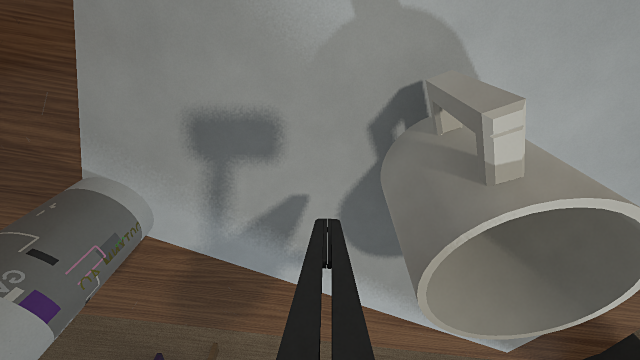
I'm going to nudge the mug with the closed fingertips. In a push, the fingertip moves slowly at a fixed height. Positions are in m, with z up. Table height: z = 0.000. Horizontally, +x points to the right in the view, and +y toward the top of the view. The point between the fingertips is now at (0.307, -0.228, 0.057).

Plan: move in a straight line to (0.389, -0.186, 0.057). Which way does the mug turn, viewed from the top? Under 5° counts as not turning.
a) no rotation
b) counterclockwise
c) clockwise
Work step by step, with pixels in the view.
The push goes from (327, 222) to (542, 143).
In the view, it goes mostly right.
The center of mass is at (466, 196). Projected to the push's height, it's at (486, 221).
The push's line passes above the center of mass.
Pushing right, above the center of mass, turns it clockwise.
Answer: c

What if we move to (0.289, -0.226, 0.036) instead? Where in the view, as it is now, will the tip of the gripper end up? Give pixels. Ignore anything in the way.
(295, 193)

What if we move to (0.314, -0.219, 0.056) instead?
(342, 208)

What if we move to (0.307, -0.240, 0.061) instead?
(327, 245)

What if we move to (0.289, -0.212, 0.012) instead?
(298, 150)

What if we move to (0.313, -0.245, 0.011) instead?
(336, 194)

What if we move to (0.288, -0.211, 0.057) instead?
(284, 193)

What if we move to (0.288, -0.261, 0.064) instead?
(291, 276)
